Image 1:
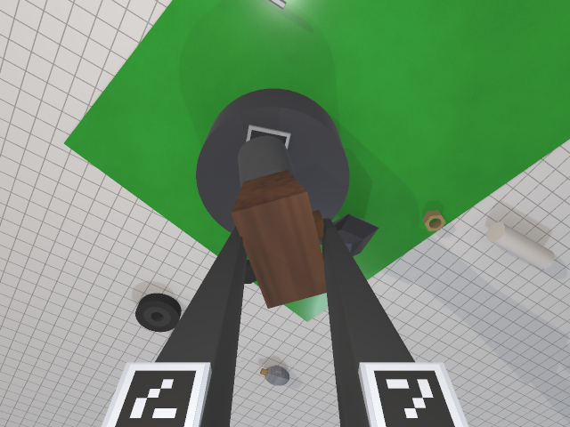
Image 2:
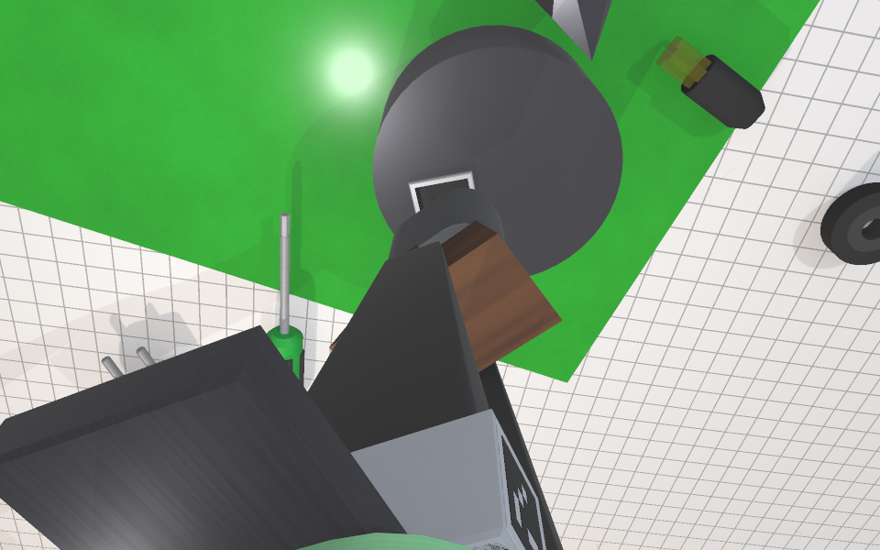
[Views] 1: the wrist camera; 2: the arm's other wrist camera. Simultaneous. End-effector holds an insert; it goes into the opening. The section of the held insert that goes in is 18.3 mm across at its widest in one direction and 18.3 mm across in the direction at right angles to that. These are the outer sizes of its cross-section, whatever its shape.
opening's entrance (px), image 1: (266, 149)
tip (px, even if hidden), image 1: (264, 158)
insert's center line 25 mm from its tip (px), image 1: (269, 181)
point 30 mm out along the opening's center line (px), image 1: (263, 173)
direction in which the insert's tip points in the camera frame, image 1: [-0.14, -0.55, 0.82]
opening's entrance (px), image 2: (446, 207)
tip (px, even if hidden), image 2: (446, 223)
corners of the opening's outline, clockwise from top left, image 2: (414, 187), (467, 178), (476, 225), (425, 234)
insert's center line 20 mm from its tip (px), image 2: (446, 243)
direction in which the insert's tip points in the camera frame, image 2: [0.02, -0.39, 0.92]
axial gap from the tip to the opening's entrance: 12 mm
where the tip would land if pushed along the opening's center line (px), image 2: (446, 208)
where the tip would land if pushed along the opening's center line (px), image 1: (265, 149)

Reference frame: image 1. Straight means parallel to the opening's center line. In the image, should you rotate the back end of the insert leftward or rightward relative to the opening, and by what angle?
Leftward, 8°

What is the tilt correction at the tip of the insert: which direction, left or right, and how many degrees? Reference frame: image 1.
Right, 8°

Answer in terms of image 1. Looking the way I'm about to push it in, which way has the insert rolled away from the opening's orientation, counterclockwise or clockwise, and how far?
Counterclockwise, 26°.

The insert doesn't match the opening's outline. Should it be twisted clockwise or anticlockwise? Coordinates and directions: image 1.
clockwise

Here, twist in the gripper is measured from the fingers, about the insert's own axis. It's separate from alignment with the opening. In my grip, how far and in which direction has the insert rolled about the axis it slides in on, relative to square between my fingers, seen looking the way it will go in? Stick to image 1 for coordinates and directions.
13° counterclockwise

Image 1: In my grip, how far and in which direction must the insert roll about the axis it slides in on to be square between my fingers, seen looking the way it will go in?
13° clockwise

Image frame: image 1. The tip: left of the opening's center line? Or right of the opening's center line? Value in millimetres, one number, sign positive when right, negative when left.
0

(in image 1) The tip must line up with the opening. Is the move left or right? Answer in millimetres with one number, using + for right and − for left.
0

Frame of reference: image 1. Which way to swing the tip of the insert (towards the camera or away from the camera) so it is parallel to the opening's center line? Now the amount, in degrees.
1° away

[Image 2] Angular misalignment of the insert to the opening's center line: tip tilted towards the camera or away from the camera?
away

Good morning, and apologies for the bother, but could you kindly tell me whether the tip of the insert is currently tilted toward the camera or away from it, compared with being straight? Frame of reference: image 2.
Away
